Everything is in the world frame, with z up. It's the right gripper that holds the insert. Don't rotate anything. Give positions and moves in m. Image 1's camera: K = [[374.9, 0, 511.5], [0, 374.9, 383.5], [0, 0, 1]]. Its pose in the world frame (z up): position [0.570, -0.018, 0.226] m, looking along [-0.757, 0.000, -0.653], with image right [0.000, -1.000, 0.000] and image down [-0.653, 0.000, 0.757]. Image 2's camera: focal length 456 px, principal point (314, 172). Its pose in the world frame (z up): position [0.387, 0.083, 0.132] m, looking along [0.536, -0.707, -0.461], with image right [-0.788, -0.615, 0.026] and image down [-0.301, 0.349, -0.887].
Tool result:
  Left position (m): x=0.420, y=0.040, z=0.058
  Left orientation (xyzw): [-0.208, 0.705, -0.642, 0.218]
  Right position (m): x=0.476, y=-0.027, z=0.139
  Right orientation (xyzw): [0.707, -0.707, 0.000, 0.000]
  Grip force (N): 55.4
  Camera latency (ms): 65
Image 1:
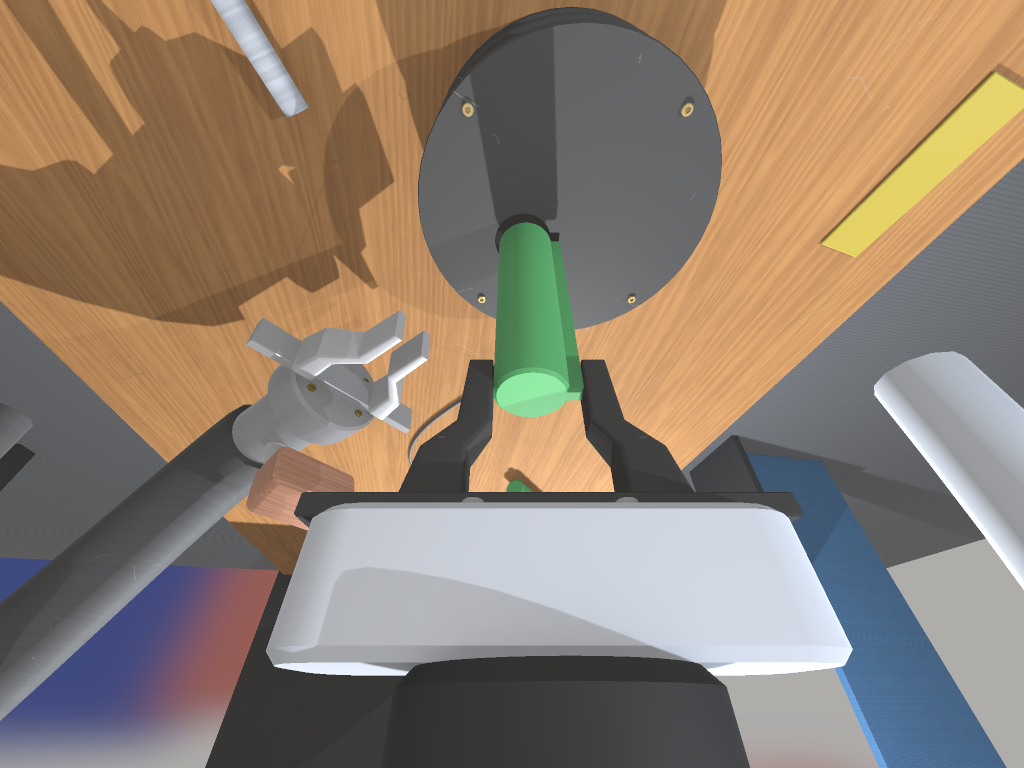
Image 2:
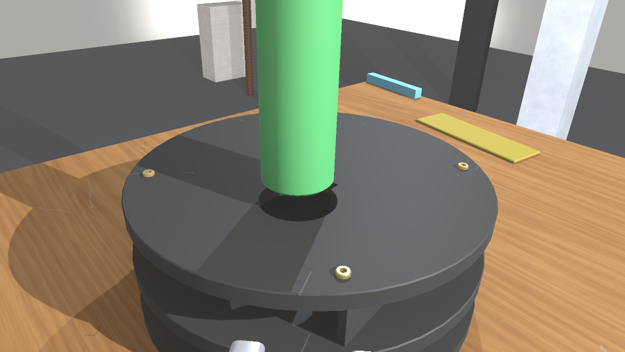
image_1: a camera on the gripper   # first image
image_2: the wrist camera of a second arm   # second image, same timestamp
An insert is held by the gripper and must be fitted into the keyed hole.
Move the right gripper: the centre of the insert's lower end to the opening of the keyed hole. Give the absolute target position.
x=0.475, y=-0.026, z=0.132
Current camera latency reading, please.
65 ms
